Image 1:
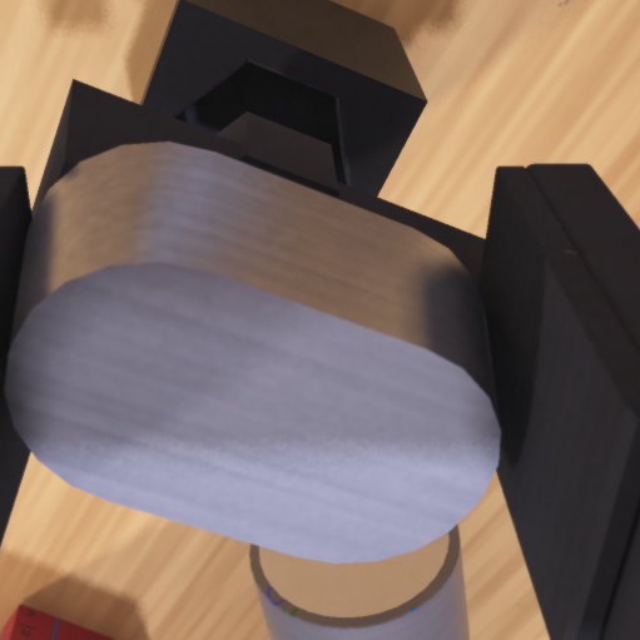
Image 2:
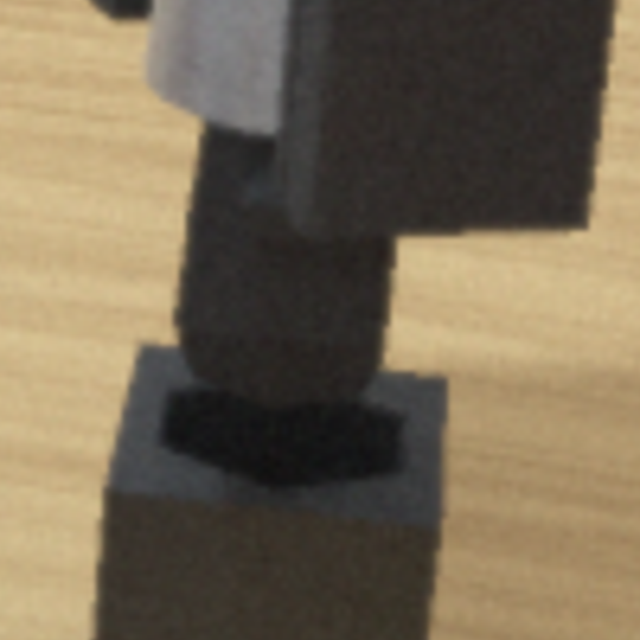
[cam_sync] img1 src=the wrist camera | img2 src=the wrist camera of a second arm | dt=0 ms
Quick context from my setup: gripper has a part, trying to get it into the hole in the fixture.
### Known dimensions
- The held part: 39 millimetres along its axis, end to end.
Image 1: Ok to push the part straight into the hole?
Yes. It's lined up and straight, so push it straight in.
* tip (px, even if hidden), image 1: (259, 181)
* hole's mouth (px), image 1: (261, 156)
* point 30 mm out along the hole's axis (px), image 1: (261, 307)
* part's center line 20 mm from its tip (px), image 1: (258, 280)
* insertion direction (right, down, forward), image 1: [0.00, -0.53, 0.85]
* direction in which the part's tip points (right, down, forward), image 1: [0.00, -0.53, 0.85]
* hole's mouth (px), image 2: (283, 429)
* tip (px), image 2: (279, 370)
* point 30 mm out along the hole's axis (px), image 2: (320, 44)
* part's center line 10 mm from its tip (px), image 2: (292, 243)
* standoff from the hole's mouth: 5 mm
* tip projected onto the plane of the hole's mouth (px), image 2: (273, 429)
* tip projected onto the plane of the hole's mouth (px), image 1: (259, 162)
